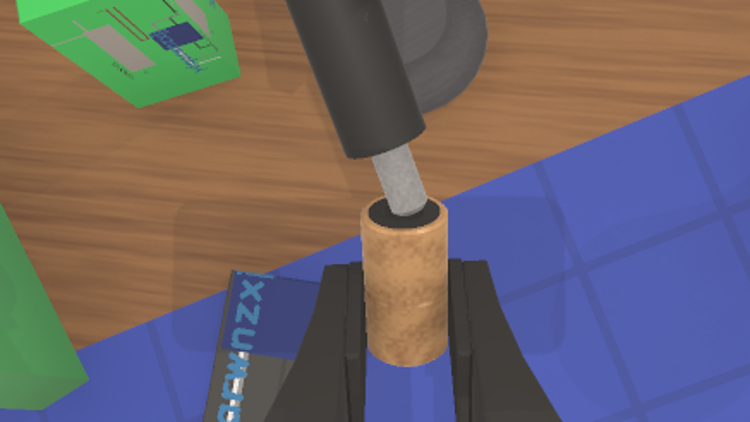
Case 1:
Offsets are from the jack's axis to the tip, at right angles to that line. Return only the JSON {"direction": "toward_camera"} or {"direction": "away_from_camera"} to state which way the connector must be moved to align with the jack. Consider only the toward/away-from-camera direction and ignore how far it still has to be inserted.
{"direction": "away_from_camera"}
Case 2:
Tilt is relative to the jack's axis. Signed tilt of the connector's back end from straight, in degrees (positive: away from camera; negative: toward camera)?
+8°
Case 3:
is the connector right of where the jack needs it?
yes
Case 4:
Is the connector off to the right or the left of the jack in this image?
The right
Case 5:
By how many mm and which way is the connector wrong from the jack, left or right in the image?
1.1 mm right
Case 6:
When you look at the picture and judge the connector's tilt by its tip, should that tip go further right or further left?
The tip should go further left.
